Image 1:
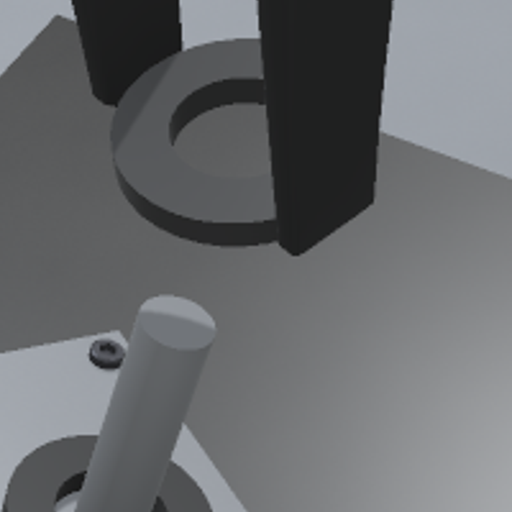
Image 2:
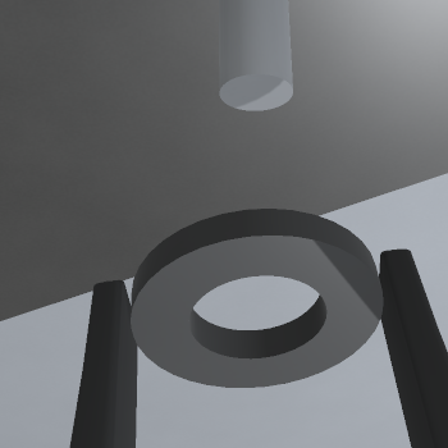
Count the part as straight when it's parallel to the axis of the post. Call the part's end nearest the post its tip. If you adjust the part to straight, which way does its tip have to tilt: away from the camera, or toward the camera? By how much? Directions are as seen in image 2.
Toward the camera, 21 degrees
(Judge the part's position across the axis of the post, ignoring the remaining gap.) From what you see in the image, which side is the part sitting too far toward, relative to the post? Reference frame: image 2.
The left
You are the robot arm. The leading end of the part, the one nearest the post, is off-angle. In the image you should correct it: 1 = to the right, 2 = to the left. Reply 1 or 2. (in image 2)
1
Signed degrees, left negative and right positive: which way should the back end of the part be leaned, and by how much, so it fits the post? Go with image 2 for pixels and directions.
-4°
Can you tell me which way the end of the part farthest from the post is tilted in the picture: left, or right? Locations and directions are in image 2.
Right
